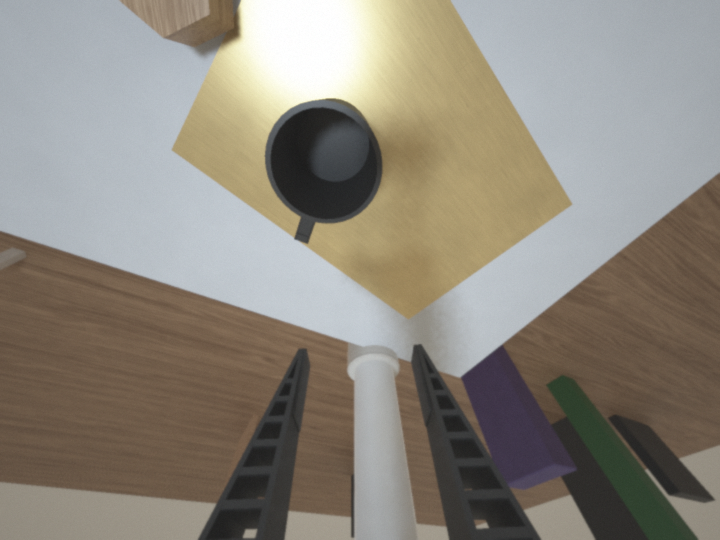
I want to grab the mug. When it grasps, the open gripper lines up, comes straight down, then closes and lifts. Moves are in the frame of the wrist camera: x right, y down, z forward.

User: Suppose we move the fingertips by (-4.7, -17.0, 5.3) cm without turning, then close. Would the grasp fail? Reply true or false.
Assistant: true

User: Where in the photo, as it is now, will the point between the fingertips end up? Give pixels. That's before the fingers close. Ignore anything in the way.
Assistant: (299, 108)

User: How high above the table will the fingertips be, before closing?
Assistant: 4.5 cm

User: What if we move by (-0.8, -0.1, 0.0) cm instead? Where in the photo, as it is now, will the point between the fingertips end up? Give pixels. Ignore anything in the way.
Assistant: (345, 353)

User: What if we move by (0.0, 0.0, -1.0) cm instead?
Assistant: (360, 362)

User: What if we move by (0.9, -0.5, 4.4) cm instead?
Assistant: (372, 328)

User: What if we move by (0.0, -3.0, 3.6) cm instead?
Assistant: (360, 294)

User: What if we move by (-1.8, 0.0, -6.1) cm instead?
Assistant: (303, 421)

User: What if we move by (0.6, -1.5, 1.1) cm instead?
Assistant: (370, 324)

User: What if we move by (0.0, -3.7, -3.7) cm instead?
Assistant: (360, 294)

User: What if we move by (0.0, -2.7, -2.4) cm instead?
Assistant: (360, 313)
